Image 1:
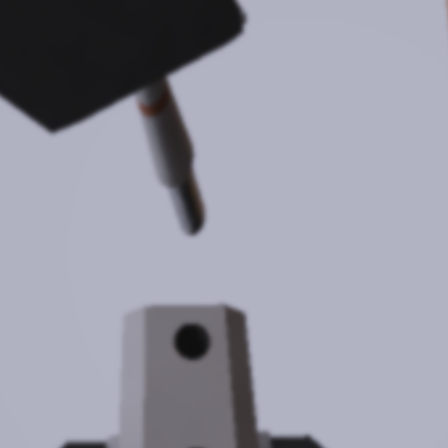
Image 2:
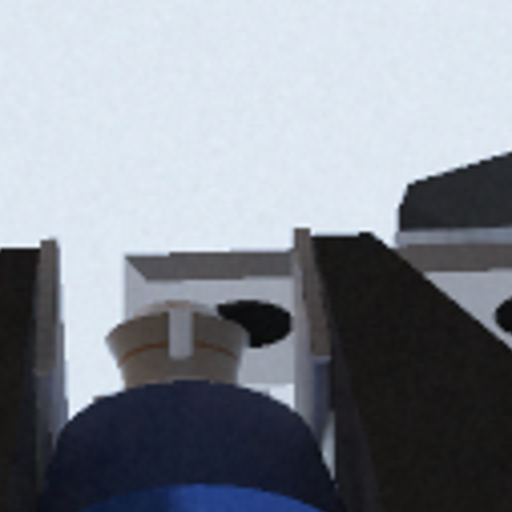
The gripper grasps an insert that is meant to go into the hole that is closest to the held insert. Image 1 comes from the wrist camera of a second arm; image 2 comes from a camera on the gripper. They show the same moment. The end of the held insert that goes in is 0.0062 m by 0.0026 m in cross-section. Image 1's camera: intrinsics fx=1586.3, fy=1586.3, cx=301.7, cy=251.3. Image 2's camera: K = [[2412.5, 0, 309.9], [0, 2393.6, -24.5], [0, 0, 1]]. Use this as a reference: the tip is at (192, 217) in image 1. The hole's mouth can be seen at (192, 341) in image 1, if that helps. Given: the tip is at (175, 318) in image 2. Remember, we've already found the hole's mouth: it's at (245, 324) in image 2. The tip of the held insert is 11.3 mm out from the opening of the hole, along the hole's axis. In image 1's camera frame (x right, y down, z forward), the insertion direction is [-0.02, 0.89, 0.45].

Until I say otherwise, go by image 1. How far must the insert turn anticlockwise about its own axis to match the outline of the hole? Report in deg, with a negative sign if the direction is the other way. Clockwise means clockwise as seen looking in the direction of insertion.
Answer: 1.9
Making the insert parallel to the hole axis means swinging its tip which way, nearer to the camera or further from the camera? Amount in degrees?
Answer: nearer, 10.5 deg
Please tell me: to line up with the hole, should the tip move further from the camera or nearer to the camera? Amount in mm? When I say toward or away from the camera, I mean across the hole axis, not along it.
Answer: nearer, 3 mm
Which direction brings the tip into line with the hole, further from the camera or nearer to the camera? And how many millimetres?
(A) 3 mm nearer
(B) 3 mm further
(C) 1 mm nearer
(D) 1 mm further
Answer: A
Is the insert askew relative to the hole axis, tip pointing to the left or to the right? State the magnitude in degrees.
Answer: right, 14.0 deg
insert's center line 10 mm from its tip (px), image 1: (164, 128)
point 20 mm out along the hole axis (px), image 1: (189, 143)
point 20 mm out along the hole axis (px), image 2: (202, 316)
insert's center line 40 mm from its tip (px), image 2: (188, 483)
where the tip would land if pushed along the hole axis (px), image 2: (201, 322)
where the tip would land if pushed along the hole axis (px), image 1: (193, 324)
